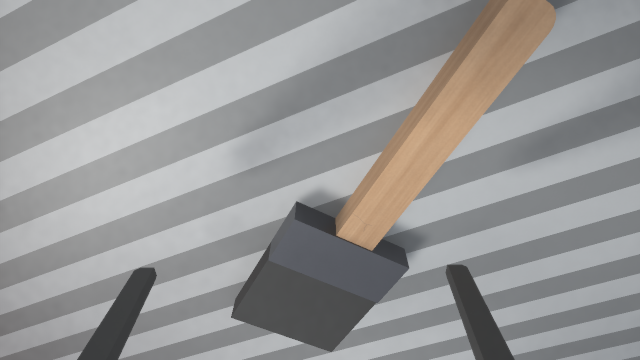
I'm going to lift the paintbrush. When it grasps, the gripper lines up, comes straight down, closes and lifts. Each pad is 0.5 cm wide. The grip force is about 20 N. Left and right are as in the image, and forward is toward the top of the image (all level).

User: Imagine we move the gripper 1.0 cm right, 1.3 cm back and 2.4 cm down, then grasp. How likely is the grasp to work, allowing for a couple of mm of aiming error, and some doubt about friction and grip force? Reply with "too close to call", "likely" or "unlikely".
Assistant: unlikely
